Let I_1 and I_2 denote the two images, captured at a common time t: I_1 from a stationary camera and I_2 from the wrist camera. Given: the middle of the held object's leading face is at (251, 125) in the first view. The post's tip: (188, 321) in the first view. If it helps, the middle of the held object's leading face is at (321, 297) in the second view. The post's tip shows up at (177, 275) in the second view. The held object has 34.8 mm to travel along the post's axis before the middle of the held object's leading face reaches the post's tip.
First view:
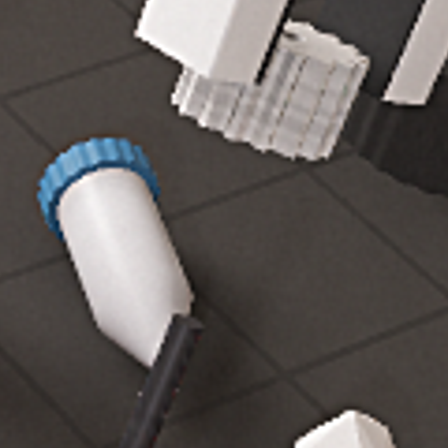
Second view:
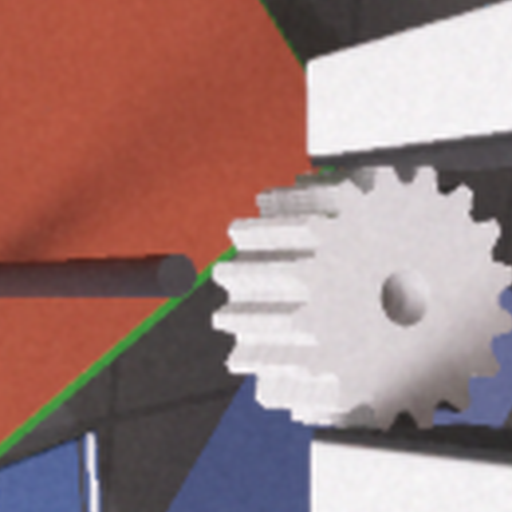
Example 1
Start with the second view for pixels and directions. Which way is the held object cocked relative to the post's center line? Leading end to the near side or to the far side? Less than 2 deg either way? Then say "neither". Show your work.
If it were straight, the held object would be seen about 32° from end-on
It's seen about 32° from end-on
Its back end leans 32 - 32 = 0°
Final answer: neither
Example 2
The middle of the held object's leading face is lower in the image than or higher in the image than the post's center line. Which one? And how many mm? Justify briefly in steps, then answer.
Leading end at (321, 297), post at (177, 275)
Gap along the axis ≈ 34.8 mm
Pushed straight on, it lands at (170, 298)
Its miss has a component of 23.1 px toward the bottom of the picture
Scale that way ≈ 8.06 px/mm
Offset = 23.1 / 8.06 = 2.9 mm
Final answer: lower, 2.9 mm
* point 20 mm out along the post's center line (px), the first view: (233, 212)
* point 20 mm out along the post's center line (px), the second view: (259, 273)
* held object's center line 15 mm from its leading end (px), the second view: (401, 297)
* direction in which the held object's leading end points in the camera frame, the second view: [-0.35, 0.02, 0.94]
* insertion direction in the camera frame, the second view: [-0.35, 0.02, 0.94]
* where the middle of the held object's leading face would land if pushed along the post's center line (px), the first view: (171, 318)
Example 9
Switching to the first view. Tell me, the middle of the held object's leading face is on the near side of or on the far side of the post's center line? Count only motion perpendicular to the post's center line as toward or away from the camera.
near side
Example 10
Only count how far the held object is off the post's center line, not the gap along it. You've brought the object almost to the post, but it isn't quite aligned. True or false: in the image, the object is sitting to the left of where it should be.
True
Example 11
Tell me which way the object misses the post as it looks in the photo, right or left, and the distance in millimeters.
Left, 2.7 millimeters
